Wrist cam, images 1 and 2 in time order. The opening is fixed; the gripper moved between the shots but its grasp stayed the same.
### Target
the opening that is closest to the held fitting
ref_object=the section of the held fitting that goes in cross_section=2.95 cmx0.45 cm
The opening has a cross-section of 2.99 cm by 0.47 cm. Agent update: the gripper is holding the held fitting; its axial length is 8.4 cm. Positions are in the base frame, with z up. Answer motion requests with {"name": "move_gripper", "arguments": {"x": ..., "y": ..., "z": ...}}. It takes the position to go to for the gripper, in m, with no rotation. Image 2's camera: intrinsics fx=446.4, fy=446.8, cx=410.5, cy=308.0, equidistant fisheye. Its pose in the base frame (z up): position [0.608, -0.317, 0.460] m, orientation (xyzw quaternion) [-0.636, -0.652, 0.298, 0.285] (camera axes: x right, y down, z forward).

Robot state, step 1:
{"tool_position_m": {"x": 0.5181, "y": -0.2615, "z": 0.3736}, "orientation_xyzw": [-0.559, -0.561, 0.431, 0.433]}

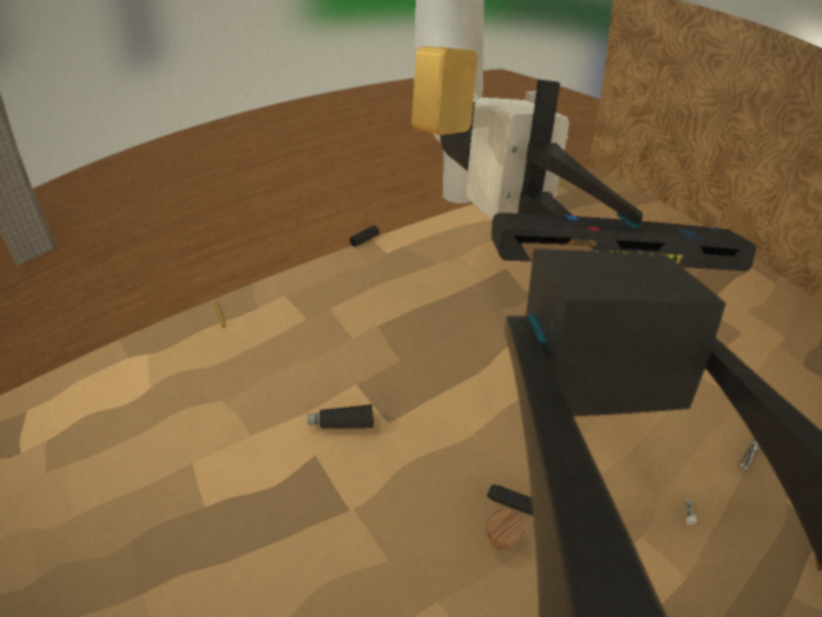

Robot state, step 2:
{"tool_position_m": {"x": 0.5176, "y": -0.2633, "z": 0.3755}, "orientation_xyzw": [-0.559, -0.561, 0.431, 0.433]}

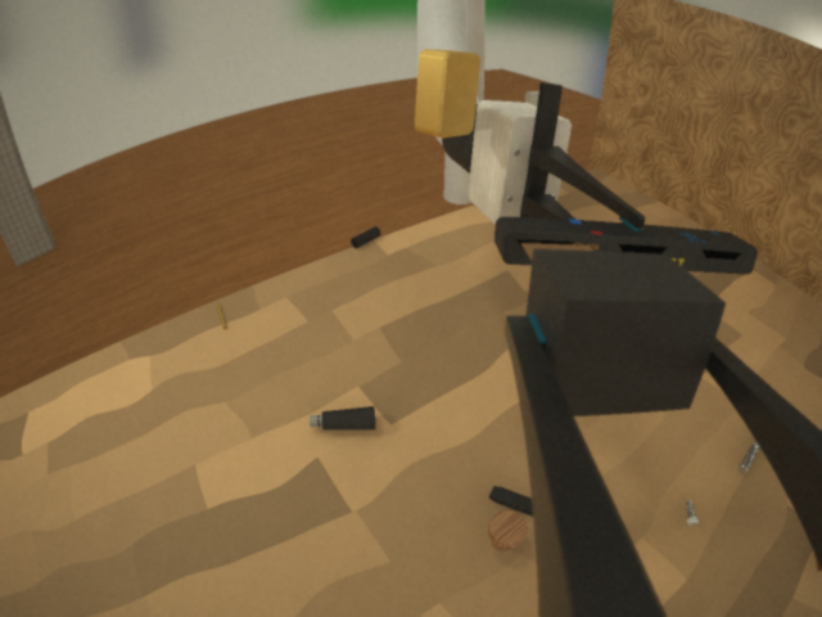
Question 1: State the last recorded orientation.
[-0.559, -0.561, 0.431, 0.433]

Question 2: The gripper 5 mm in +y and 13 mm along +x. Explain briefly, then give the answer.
Now at {"x": 0.5176, "y": -0.2633, "z": 0.3755}
Move by {"x": 0.0130, "y": 0.0050, "z": 0.0000}
x: 0.5176 + 0.0130 = 0.5306
y: -0.2633 + 0.0050 = -0.2583
z: 0.3755 + 0.0000 = 0.3755
So: {"name": "move_gripper", "arguments": {"x": 0.5306, "y": -0.2583, "z": 0.3755}}

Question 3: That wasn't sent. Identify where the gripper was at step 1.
{"x": 0.5181, "y": -0.2615, "z": 0.3736}
